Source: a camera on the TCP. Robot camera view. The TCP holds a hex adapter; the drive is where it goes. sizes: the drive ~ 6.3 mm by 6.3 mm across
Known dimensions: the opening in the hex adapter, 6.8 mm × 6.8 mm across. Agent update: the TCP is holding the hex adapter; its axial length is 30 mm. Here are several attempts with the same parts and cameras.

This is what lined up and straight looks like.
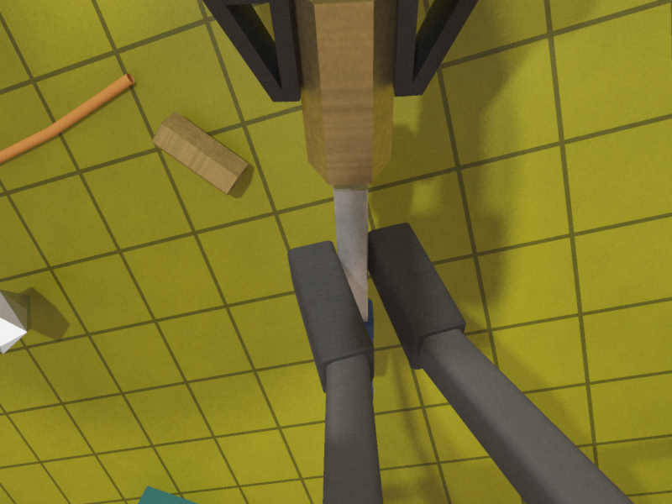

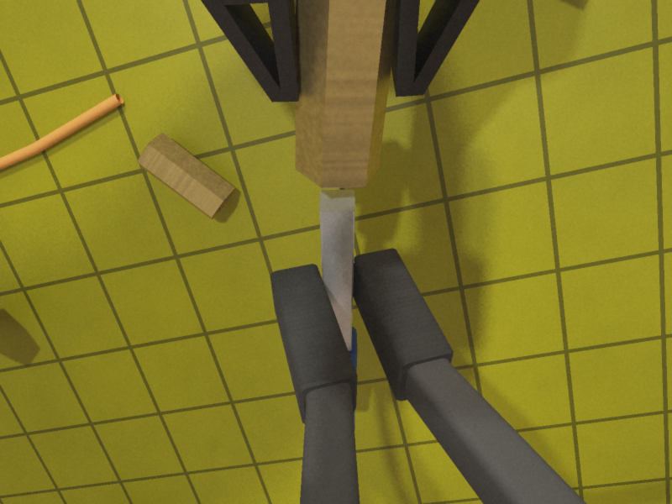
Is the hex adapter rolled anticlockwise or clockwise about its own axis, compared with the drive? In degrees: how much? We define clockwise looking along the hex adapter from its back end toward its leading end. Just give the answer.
Anticlockwise, 9°
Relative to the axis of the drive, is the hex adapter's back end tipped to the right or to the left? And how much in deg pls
Right, 4°
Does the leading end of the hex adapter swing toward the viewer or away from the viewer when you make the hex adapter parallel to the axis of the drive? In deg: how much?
Away, 6°
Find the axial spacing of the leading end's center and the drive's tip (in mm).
5.7 mm

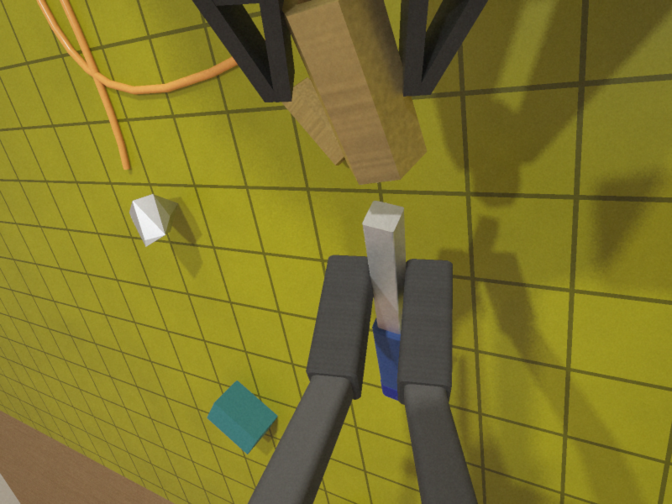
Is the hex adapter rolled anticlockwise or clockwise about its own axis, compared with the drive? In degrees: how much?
Anticlockwise, 12°
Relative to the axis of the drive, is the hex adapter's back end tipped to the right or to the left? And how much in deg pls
Left, 13°
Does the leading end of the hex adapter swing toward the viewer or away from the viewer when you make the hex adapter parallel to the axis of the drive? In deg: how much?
Away, 8°
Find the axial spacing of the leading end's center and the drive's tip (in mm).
11.0 mm

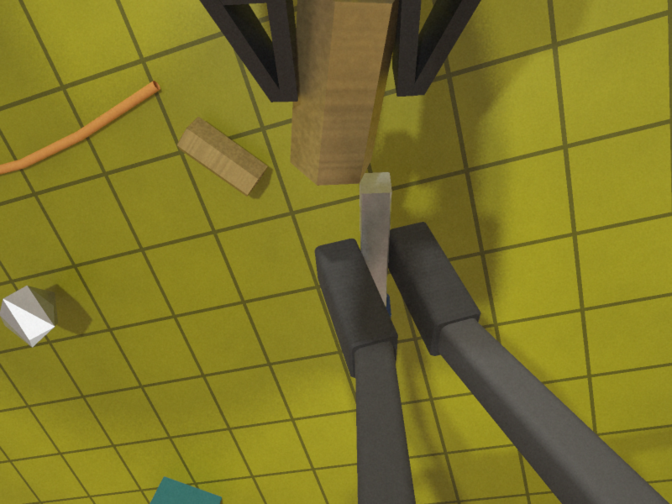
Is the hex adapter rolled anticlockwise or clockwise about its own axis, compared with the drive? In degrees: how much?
Anticlockwise, 11°
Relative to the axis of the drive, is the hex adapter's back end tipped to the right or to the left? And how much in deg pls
Right, 9°
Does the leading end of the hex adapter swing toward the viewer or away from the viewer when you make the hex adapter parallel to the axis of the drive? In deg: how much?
Away, 1°
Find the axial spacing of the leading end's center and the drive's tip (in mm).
11.1 mm

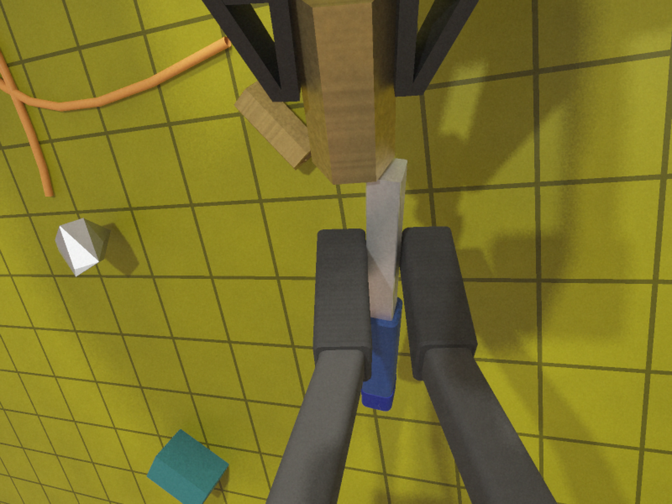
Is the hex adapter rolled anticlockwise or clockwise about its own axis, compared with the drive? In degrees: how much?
Anticlockwise, 16°
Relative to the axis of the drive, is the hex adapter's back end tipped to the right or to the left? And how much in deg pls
Left, 2°
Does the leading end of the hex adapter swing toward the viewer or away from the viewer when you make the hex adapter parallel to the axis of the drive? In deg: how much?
Toward, 1°
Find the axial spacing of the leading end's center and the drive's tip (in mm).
0.4 mm
